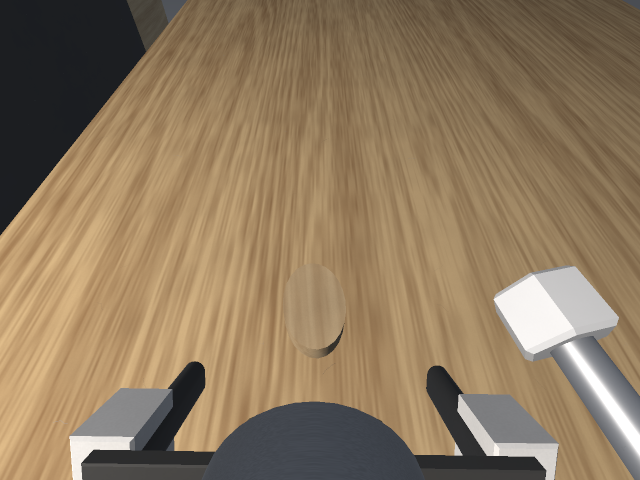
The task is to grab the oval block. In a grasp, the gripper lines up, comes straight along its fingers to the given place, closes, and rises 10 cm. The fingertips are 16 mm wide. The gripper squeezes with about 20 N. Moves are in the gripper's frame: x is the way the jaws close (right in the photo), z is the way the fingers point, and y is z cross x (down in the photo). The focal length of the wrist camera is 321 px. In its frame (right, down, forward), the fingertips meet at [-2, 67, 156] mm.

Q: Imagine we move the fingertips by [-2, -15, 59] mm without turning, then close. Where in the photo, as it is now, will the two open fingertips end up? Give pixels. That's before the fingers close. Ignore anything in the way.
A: [234, 306] and [395, 309]

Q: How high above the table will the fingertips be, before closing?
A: 12 mm

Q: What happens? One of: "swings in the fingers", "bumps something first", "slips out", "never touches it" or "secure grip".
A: secure grip

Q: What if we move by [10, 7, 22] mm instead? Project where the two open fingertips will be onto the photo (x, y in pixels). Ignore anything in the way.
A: [238, 367] and [431, 370]

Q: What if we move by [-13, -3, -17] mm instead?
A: [162, 391] and [410, 395]

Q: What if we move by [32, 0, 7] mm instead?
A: [274, 370] and [485, 374]

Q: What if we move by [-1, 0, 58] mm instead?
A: [234, 329] and [395, 332]

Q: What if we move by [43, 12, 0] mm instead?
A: [294, 402] and [512, 406]

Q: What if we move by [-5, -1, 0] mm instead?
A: [196, 374] and [417, 378]
